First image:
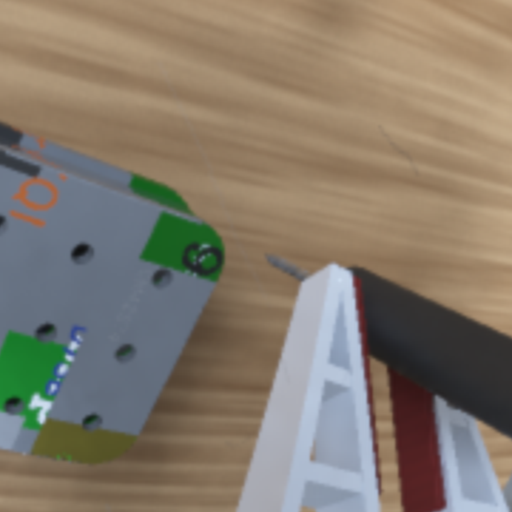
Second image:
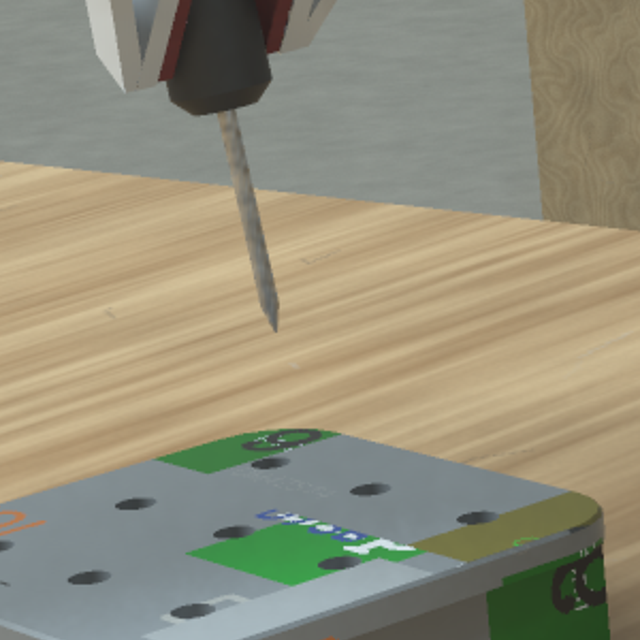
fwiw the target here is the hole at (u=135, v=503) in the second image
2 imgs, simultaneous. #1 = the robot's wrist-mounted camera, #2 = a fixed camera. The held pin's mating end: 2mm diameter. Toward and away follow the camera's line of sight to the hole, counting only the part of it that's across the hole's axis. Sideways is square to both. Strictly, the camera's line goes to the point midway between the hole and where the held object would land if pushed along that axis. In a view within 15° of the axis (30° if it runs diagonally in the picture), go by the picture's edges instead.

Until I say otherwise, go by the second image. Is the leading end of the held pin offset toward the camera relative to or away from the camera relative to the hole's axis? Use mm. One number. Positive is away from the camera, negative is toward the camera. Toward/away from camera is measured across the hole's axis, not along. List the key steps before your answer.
The second image: tip at [276, 332], hole at [135, 503]
The first image: tip at [265, 254], hole at [82, 254]
Let g be the gap along the axis, d the offset away from the second image's camera, and s the offset to the right in the second image
s ≈ 15.9 mm
In the second image it looks 16.1 mm out along the axis: 0.96 g + 0.27 d - 0.01 s = 16.1
In the first image it looks 27.3 mm across the axis (right is positive): 1.0 d + 0.06 s = 27.3
Solving: g = 9.5 mm, d = 26.3 mm
So: 26.3
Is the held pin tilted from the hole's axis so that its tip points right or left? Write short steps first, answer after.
Tip at [276, 332]
30 mm back along its center line: [213, 54]
If it were straight, that would be at [247, 52]
The difference has a component of 33.5 px left
At about 9.66 px/mm, that's 33.5 / 9.66 = 3.5 mm
Its tail end leans asin(3.5 / 30) = 7° that way, so its tip points right
So: Right
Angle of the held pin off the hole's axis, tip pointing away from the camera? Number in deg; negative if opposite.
-6
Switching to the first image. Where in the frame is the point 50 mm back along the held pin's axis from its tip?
[451, 355]
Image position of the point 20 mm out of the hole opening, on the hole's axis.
[116, 309]
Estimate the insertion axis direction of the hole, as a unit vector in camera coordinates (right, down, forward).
[-0.44, -0.27, 0.85]
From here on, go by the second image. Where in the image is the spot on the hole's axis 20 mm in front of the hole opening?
[114, 307]
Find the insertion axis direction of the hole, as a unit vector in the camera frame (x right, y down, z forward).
[0.08, 0.97, 0.21]
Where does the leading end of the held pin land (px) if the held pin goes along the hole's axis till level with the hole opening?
[284, 417]
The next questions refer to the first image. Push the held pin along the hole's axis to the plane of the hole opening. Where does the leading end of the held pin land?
[242, 234]
